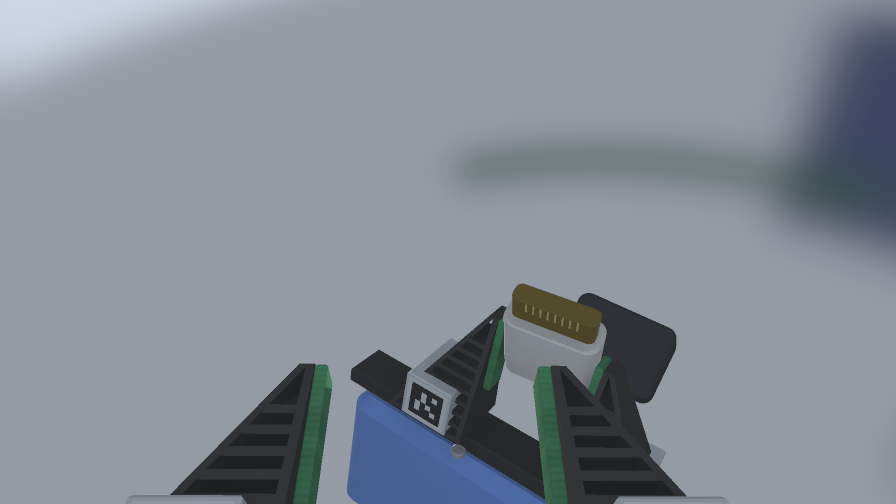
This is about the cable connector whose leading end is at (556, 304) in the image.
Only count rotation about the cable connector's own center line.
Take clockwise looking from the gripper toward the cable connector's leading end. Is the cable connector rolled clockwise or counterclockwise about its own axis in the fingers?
clockwise
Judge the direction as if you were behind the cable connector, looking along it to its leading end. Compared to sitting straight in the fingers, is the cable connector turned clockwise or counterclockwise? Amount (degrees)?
clockwise, 6°
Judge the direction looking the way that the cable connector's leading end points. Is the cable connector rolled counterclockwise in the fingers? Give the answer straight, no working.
no
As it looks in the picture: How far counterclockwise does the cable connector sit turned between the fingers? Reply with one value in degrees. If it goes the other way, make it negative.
6
